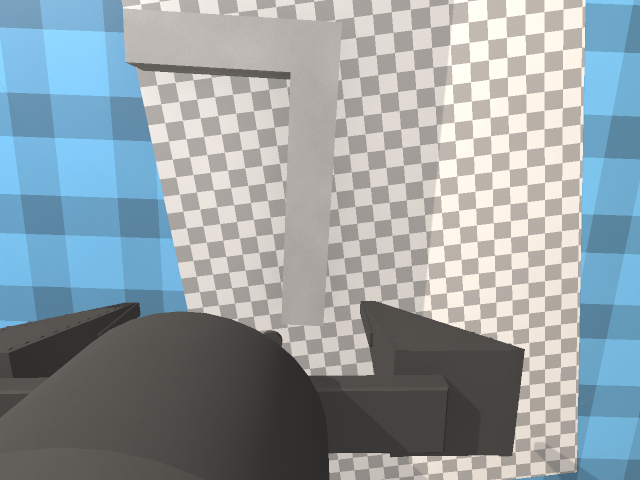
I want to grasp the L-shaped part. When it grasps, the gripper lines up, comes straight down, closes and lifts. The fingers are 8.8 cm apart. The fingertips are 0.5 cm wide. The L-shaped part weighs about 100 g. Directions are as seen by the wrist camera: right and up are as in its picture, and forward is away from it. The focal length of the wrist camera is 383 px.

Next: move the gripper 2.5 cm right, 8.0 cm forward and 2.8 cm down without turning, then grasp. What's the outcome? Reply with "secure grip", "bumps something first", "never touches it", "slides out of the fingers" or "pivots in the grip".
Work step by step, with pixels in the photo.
Open fingertips: (242, 331) and (386, 330)
Their height above the table: 0.6 cm
Way in: clear.
Between the pads: nothing. They close 0.7 cm to the side of it.
Answer: never touches it

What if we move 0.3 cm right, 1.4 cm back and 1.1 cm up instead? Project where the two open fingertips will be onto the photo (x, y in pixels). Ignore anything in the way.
(129, 285) and (371, 283)

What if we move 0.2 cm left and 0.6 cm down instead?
(135, 324) and (355, 323)
